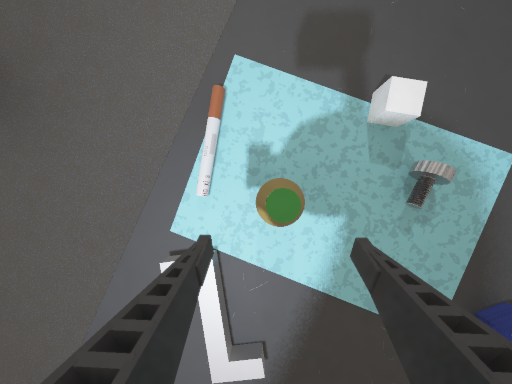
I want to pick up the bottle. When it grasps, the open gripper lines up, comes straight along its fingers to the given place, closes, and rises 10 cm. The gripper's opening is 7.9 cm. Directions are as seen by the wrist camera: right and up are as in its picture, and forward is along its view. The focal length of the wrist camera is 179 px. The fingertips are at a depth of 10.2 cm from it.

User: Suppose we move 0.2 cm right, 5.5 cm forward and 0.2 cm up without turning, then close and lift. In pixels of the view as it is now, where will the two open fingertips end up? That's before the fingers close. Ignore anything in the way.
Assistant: (230, 224) and (320, 225)

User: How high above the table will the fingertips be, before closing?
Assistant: 8.3 cm

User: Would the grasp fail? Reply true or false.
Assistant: true

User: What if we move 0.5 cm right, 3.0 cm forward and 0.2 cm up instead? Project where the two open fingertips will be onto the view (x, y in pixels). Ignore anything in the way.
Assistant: (228, 229) and (336, 231)

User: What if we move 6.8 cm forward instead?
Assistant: (229, 223) and (313, 224)

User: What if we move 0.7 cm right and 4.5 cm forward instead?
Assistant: (234, 228) and (331, 230)

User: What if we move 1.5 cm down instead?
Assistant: (212, 269) and (351, 273)

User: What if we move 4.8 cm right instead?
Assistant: (295, 244) and (437, 247)

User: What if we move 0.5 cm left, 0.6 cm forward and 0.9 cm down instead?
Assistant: (207, 255) and (338, 258)

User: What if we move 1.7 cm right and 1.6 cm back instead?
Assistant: (240, 253) and (406, 257)
